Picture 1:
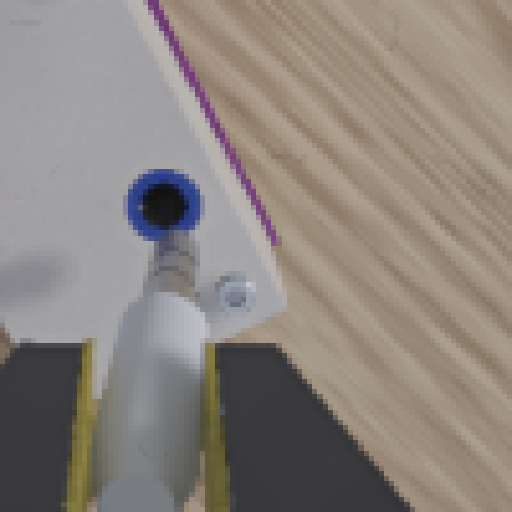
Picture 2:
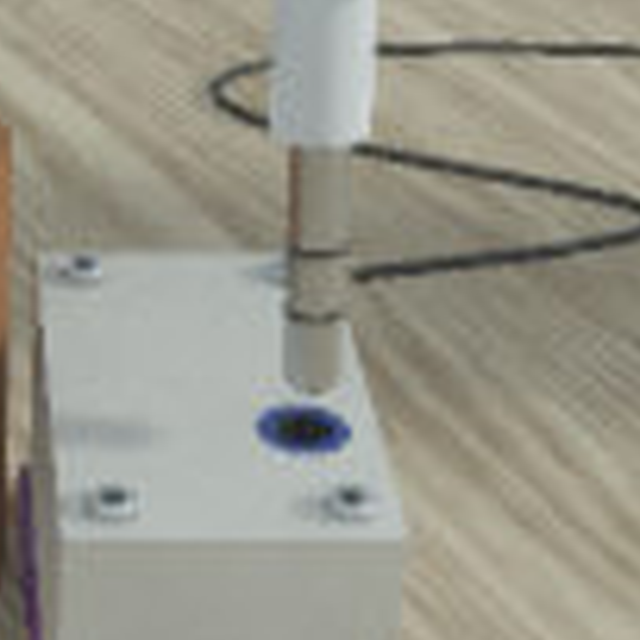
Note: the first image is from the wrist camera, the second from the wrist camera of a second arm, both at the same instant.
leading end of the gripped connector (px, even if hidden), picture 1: [175, 250]
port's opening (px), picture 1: [163, 206]
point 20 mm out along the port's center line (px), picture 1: [165, 252]
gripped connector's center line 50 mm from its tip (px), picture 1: [151, 409]
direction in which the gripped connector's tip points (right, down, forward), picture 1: [0.03, -0.18, 0.98]
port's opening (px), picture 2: [303, 429]
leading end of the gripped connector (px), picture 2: [311, 383]
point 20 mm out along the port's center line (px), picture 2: [319, 271]
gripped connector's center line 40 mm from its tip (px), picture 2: [323, 34]
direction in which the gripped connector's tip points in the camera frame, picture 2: [0.05, 0.85, 0.53]
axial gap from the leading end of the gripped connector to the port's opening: 0.0083 m
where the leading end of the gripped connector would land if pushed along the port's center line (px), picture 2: [304, 448]
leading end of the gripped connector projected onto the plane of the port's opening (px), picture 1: [174, 231]
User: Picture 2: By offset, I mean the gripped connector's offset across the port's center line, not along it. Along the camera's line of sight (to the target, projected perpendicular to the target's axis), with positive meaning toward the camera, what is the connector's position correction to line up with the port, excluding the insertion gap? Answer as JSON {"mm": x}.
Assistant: {"mm": -3.9}
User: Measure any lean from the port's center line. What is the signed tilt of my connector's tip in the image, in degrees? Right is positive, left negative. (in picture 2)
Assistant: 3°
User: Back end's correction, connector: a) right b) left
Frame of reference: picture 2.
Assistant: a
